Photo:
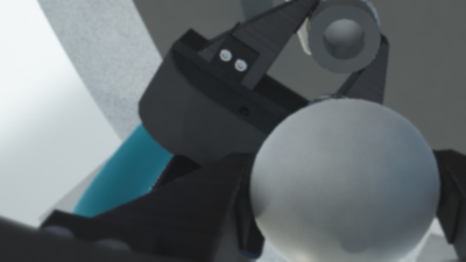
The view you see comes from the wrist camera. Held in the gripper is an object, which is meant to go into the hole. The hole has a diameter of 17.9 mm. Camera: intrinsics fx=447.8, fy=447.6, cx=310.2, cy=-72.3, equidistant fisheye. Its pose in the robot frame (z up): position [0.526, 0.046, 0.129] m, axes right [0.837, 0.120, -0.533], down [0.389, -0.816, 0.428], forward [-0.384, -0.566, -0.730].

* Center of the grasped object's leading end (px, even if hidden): (330, 120)
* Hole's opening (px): (344, 39)
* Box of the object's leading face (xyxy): [303, 94, 358, 144]
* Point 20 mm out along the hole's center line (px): (346, 55)
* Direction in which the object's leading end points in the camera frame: [-0.03, 0.05, 1.00]
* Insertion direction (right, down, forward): [0.04, -0.06, 1.00]
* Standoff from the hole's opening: 66.7 mm
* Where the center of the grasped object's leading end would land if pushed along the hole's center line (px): (330, 46)

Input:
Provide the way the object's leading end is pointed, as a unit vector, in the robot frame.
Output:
[-0.39, -0.61, -0.69]

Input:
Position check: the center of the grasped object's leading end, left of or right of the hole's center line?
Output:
Left

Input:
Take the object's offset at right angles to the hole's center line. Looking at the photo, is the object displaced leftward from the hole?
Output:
Yes

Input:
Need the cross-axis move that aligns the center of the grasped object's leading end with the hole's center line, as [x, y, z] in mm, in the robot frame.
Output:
[3.7, 3.3, -4.0]

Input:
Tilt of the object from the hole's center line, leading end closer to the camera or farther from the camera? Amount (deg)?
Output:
Farther, 6°

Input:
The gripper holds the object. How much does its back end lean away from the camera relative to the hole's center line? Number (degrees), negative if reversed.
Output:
-6

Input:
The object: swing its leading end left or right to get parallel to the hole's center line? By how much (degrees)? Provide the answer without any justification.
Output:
Right, 5°

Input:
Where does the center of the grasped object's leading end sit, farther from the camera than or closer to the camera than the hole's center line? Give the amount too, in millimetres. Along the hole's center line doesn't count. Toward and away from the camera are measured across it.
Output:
Farther, 2.6 mm

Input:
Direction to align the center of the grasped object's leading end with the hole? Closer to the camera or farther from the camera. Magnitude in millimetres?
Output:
Closer, 2.6 mm
